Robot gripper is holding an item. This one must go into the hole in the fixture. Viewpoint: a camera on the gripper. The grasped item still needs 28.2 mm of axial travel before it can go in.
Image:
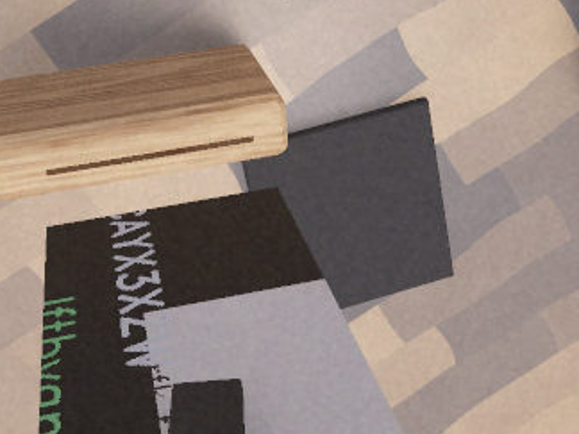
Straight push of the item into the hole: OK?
Yes. It's lined up and straight, so slide it straight in.
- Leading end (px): (164, 207)
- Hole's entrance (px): (151, 155)
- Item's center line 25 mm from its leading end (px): (177, 265)
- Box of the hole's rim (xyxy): [48, 136, 251, 175]
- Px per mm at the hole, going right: 3.8
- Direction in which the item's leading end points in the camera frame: [-0.17, -0.29, 0.94]
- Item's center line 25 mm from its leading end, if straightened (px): (177, 265)
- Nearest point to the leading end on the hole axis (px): (163, 206)
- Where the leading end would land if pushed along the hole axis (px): (152, 156)
